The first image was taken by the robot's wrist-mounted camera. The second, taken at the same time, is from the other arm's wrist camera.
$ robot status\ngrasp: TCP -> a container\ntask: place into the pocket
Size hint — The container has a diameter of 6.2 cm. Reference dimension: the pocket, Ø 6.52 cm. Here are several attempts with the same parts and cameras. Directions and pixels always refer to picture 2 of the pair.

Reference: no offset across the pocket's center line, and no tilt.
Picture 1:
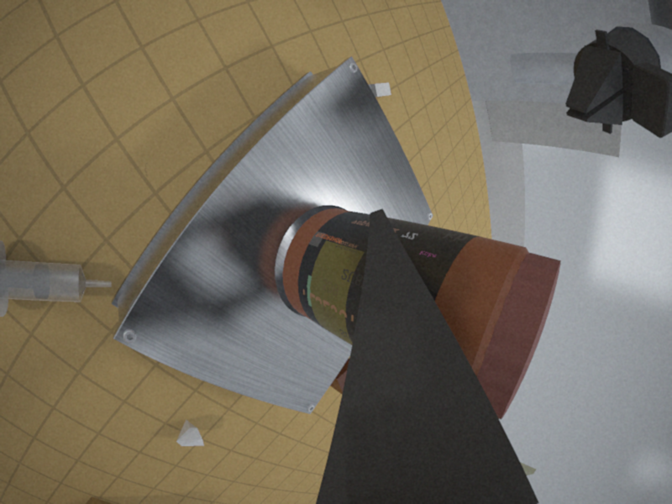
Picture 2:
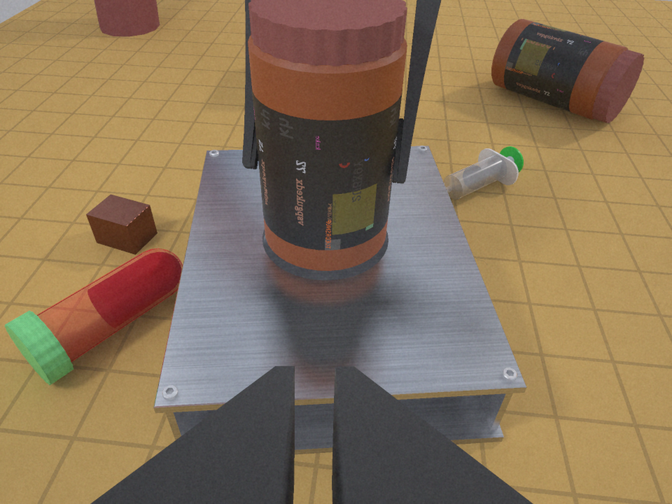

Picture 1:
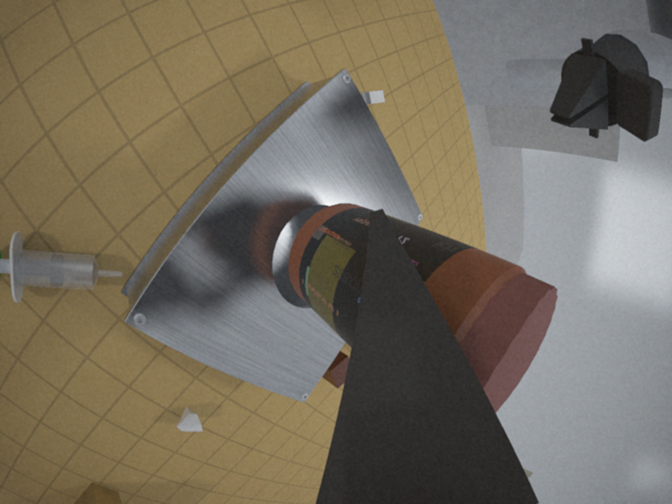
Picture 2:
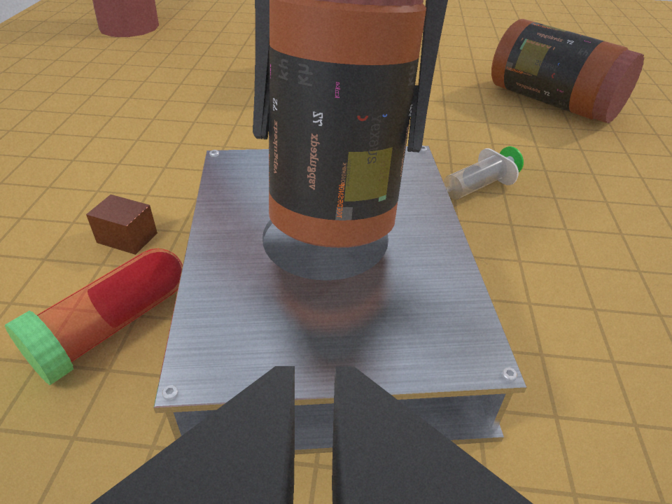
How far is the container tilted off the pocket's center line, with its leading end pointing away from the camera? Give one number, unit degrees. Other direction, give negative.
-11
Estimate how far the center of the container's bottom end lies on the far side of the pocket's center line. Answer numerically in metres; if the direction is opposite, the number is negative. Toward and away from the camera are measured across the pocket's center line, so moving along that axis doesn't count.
-0.0039
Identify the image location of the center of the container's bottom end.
(332, 217)
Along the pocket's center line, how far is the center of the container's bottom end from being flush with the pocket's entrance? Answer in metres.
0.0152 m

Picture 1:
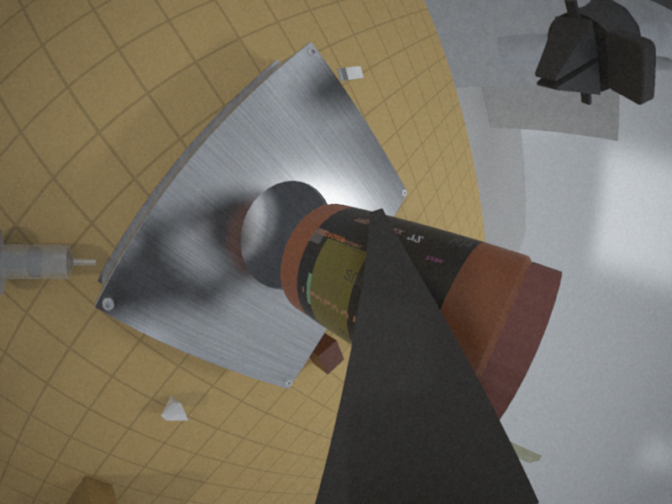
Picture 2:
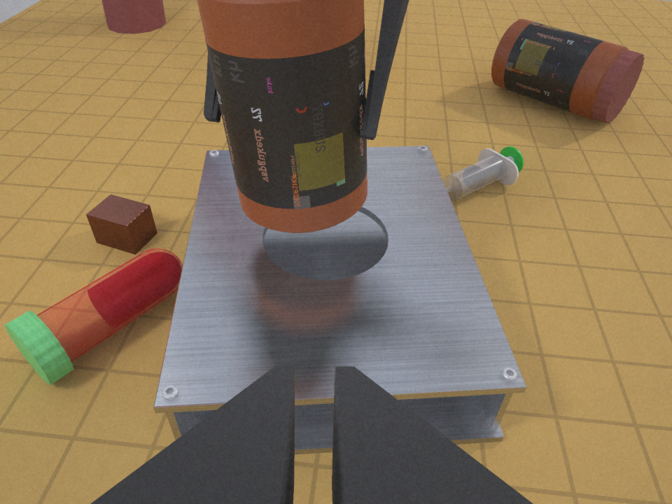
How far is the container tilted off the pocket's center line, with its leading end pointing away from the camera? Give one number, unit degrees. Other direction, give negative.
-1
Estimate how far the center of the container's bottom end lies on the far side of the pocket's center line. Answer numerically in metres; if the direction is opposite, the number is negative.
+0.0020
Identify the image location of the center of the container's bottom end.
(304, 195)
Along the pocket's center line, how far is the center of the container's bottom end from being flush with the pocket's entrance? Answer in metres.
0.0240 m

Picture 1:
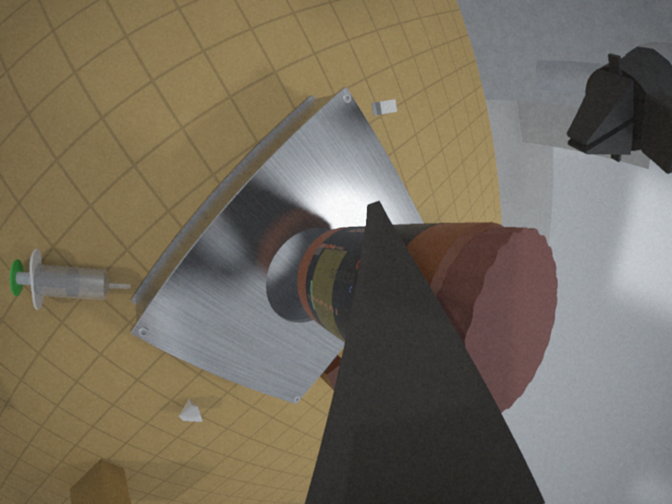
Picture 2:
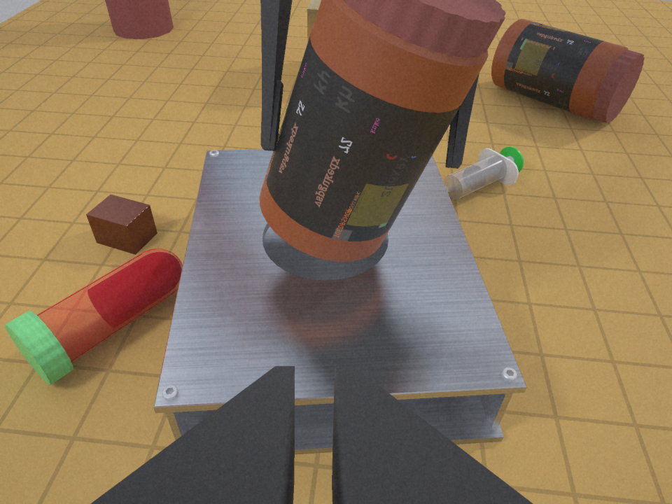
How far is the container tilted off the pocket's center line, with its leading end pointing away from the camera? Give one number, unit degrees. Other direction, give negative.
+3
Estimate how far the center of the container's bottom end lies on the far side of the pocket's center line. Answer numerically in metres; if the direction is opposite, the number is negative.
-0.0108
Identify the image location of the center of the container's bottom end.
(322, 215)
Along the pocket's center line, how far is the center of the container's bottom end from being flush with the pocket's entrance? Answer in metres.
0.0217 m

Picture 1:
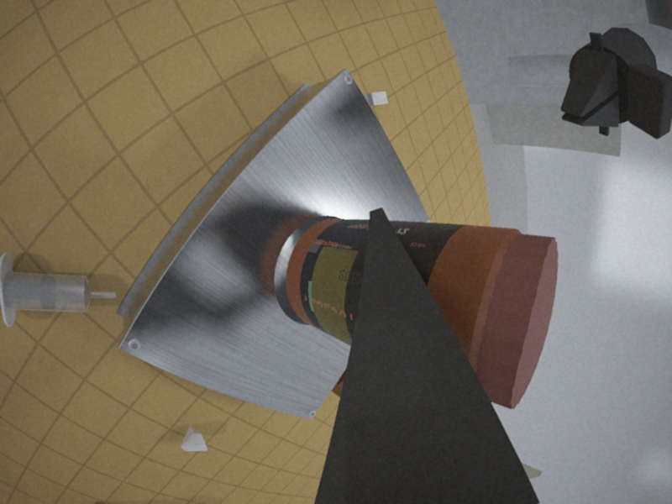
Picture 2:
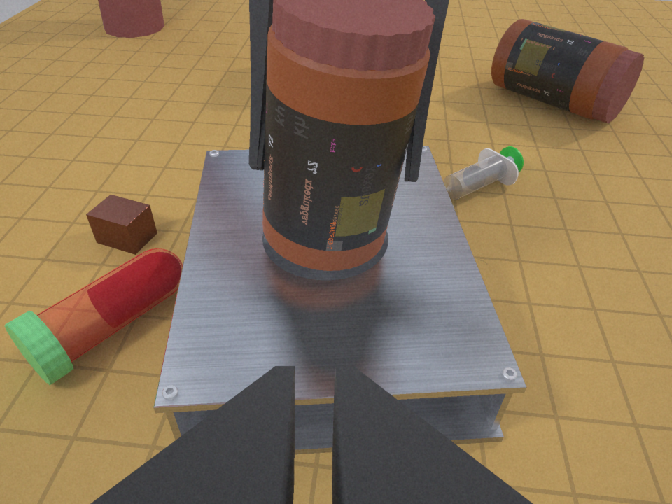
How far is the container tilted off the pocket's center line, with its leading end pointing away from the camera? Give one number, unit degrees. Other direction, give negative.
+2
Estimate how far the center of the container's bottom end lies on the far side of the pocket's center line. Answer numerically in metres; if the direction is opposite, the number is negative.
-0.0013
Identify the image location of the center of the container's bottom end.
(323, 229)
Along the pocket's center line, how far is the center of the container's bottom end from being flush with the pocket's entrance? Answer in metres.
0.0054 m

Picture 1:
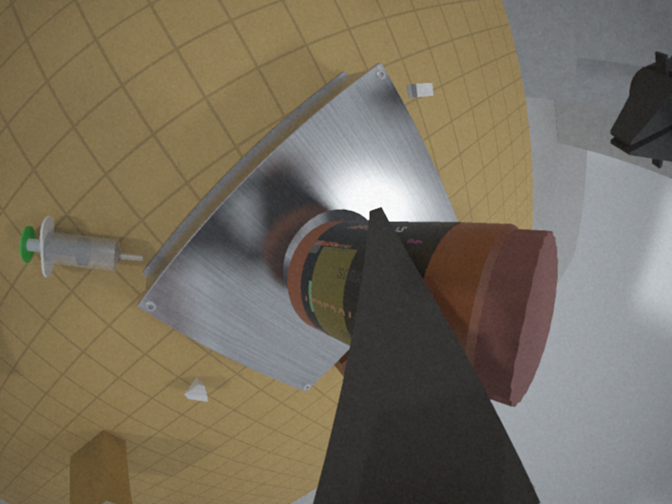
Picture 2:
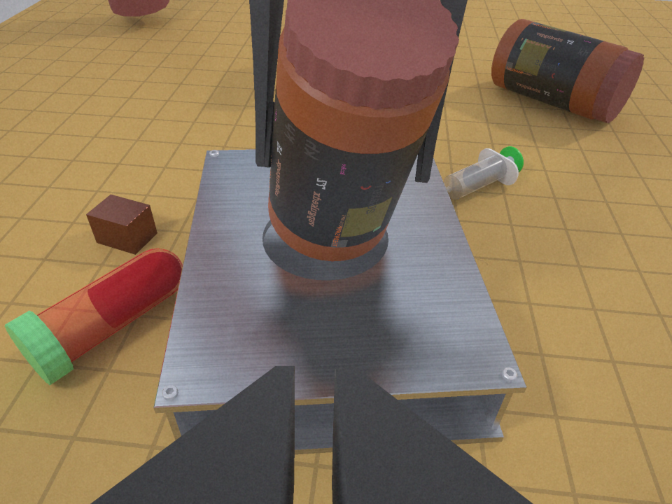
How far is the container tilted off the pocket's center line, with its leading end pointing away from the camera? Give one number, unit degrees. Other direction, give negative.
+17
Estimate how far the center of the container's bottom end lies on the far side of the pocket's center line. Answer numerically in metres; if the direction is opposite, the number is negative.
+0.0070
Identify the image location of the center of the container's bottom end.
(328, 210)
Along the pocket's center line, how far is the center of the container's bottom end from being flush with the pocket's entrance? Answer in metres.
0.0109 m
